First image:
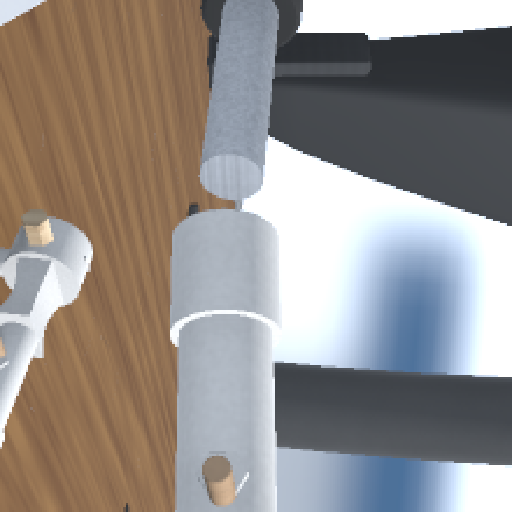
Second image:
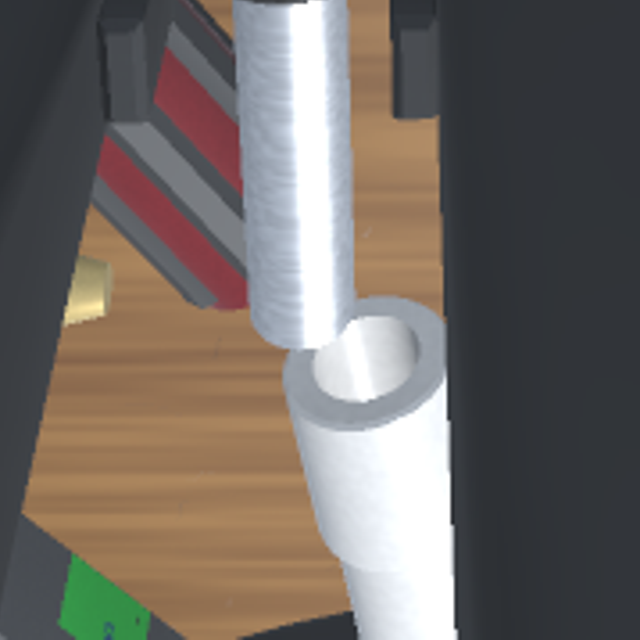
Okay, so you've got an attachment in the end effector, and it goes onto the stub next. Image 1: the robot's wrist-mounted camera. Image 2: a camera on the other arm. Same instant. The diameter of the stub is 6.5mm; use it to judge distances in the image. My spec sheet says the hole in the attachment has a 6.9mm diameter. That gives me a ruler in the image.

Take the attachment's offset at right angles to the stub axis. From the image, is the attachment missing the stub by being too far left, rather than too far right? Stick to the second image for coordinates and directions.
No

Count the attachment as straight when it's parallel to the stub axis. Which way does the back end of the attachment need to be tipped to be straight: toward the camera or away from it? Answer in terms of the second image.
The back end needs to be tipped away from the camera.

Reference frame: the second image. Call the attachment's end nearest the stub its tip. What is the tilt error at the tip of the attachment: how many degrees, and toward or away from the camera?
5° away from the camera

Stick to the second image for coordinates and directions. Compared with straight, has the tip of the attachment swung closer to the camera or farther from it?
farther

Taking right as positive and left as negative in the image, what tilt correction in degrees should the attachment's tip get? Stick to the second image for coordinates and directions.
9°

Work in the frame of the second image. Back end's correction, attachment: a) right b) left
b

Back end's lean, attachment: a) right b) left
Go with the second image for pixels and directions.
a
